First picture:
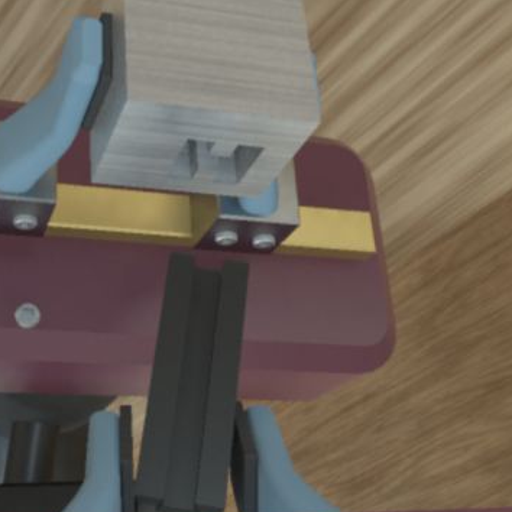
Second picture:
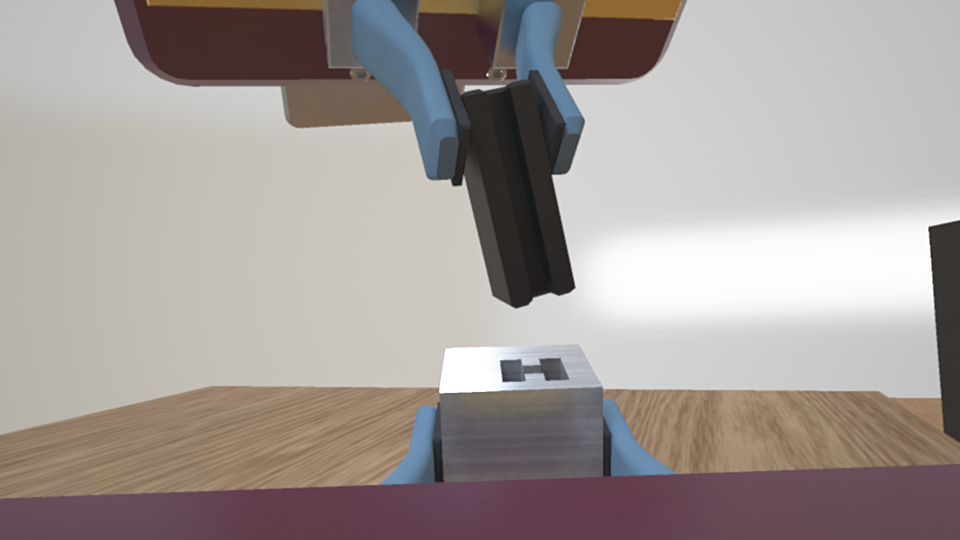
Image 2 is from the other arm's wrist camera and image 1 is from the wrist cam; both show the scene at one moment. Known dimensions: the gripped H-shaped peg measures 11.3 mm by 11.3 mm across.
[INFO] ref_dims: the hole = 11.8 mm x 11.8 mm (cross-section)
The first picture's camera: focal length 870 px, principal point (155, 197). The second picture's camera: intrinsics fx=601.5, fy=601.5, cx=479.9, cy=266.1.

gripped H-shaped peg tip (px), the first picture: (207, 272)
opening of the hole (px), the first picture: (213, 163)
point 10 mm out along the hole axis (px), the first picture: (218, 223)
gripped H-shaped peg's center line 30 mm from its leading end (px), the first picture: (181, 478)
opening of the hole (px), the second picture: (532, 369)
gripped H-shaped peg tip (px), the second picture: (533, 296)
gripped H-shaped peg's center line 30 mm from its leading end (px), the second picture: (494, 120)
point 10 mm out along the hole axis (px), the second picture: (531, 317)
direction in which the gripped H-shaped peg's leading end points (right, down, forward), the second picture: [0.23, 0.96, 0.16]
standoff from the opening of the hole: 15.2 mm
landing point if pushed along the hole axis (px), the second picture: (535, 380)
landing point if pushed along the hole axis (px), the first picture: (200, 181)
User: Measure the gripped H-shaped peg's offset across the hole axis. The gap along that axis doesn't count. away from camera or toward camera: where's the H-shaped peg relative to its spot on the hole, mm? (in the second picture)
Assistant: toward camera, 5.6 mm
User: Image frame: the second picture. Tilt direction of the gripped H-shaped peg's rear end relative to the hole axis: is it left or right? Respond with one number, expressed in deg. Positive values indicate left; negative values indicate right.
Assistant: +11
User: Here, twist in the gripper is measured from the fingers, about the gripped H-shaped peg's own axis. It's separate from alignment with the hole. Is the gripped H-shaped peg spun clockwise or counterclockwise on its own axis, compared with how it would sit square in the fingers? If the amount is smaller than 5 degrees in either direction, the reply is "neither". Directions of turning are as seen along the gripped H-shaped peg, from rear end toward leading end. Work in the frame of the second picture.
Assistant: neither
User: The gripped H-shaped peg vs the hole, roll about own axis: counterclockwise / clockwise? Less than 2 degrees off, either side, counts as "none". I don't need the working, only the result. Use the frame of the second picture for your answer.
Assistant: counterclockwise
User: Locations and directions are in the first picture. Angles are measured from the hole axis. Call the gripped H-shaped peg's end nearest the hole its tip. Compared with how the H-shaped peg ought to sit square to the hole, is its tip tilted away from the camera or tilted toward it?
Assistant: Away from the camera
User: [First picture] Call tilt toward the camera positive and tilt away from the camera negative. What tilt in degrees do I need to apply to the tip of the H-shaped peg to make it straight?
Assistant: +5°
